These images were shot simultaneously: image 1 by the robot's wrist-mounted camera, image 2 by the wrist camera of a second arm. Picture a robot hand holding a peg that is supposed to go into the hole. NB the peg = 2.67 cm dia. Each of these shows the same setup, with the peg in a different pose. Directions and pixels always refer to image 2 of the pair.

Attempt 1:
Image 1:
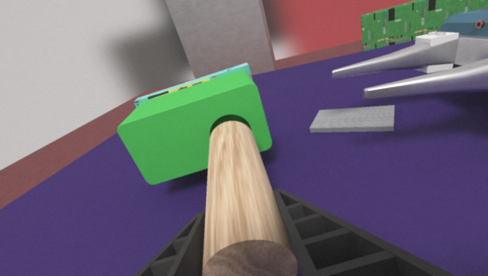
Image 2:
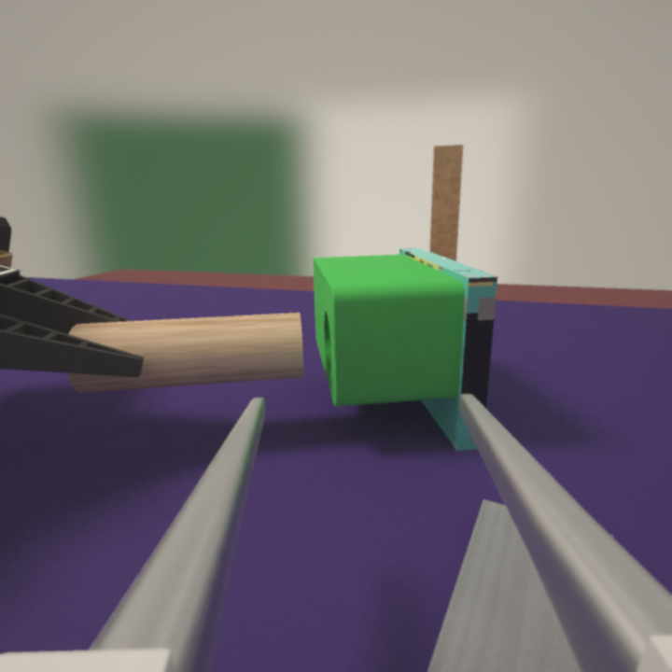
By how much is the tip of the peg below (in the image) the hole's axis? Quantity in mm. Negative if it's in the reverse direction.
0.0
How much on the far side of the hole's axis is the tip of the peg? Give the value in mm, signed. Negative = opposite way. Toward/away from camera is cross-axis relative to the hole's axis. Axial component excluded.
0.0
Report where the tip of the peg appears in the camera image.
(301, 345)

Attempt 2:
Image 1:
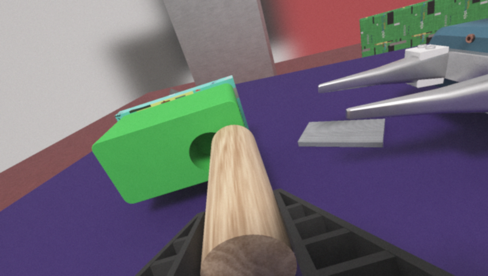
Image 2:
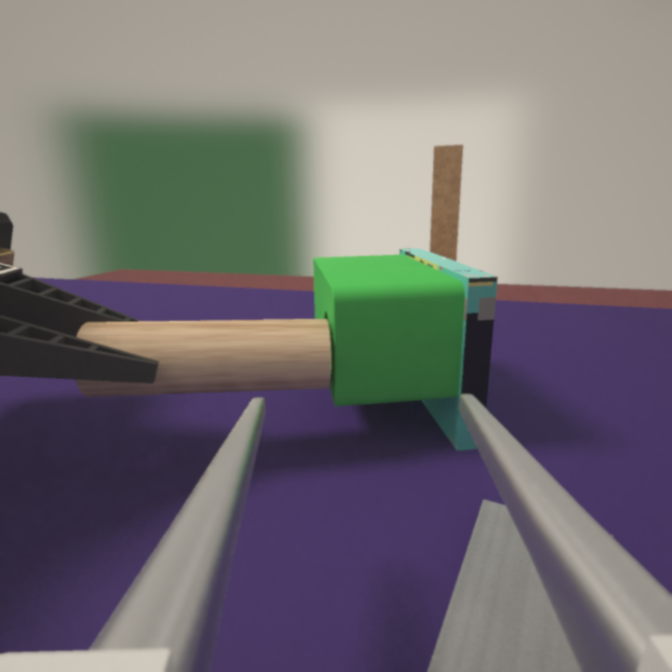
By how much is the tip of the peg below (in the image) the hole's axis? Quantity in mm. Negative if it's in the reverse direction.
4.0
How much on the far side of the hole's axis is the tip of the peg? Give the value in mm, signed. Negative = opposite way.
-13.9
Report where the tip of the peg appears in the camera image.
(326, 353)

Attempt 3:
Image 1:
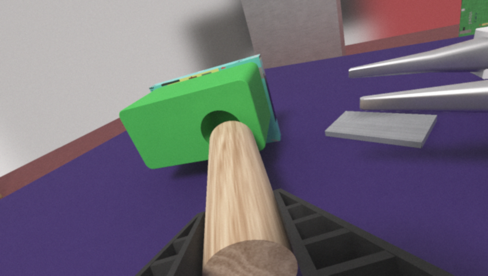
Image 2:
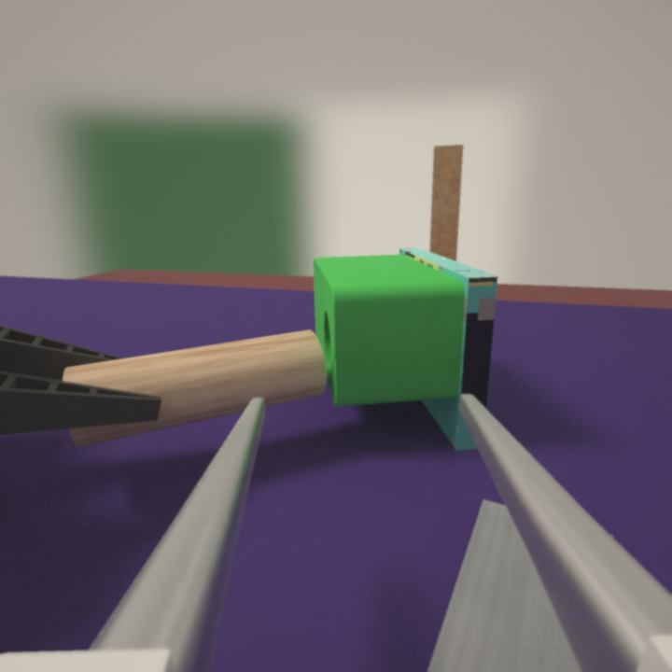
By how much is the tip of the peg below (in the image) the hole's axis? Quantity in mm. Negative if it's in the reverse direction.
7.5
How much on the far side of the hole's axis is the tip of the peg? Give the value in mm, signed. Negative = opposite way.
-4.1
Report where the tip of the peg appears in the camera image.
(313, 362)
